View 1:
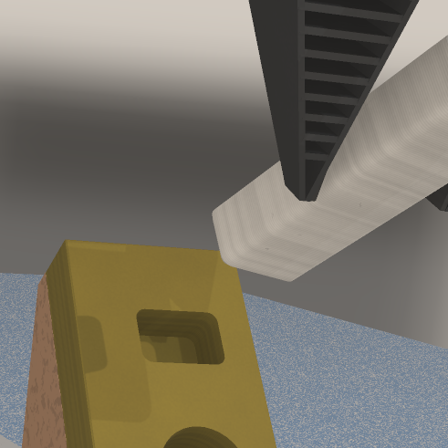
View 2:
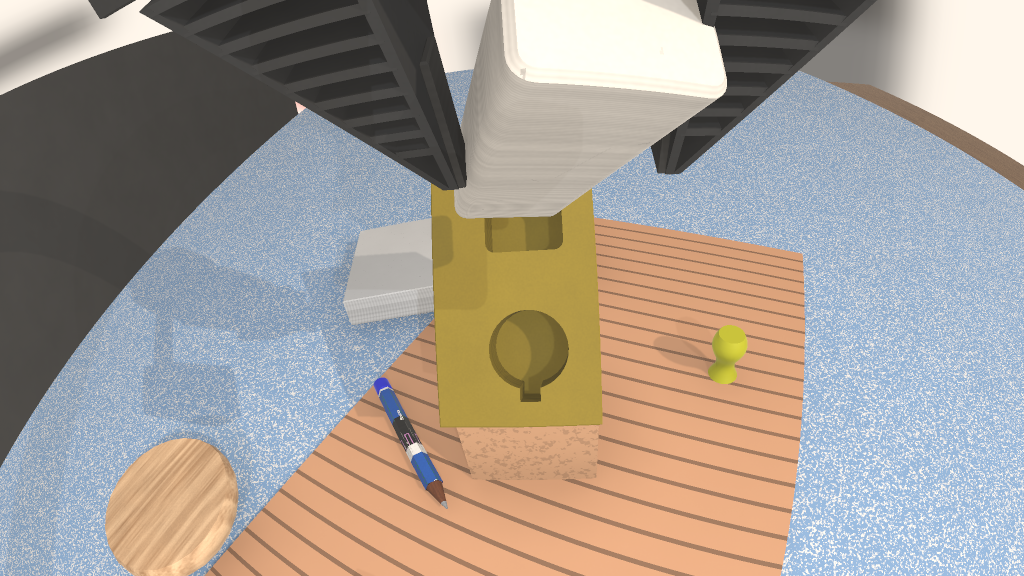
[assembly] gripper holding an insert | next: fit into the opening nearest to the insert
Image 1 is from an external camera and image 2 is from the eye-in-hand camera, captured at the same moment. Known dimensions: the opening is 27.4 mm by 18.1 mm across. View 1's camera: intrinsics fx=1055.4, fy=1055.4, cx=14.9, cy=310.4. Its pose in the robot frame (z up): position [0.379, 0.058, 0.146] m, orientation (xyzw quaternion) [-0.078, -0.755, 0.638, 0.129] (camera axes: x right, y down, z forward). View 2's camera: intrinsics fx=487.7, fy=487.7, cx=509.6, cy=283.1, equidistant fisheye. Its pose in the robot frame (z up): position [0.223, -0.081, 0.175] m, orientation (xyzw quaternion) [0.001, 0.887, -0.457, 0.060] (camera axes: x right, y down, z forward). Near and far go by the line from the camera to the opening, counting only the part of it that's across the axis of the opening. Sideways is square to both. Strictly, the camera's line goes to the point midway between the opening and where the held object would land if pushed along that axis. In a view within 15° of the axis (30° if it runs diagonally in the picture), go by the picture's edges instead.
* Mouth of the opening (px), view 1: [180, 336]
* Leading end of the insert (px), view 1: [250, 247]
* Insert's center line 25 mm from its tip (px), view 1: [319, 200]
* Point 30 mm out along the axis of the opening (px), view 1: [223, 288]
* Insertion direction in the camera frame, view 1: [-0.27, 0.48, 0.84]
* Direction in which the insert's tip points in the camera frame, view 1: [-0.54, 0.44, 0.72]
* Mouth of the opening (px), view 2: [523, 225]
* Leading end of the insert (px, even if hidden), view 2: [506, 184]
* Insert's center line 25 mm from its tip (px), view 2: [526, 154]
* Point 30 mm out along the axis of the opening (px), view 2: [513, 208]
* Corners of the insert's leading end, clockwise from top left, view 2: [457, 156], [550, 156], [554, 212], [459, 215]
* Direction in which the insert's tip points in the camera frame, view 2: [-0.18, 0.06, 0.98]
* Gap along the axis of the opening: 47.5 mm
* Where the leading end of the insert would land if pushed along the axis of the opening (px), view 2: [523, 217]
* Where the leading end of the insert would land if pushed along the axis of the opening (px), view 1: [179, 328]

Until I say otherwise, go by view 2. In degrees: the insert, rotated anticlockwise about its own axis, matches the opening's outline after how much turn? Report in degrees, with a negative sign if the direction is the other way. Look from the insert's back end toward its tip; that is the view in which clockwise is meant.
-0.9

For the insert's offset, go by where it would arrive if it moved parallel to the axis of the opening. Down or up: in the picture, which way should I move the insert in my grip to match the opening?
down

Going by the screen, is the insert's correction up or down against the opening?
The correction is down on the screen.

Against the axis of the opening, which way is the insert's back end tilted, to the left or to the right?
Right

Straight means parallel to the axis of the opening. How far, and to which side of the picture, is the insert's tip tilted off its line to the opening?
17.0° to the left

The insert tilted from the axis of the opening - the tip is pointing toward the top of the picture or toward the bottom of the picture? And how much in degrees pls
0.5 degrees down

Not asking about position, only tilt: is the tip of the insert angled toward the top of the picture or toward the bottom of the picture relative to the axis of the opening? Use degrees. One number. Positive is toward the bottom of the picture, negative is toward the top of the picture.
0.5

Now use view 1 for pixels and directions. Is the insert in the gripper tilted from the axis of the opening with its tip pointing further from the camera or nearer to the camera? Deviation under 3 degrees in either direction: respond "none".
Nearer

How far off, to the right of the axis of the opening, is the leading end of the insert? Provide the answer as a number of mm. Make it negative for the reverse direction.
-1.8

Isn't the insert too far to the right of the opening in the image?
No
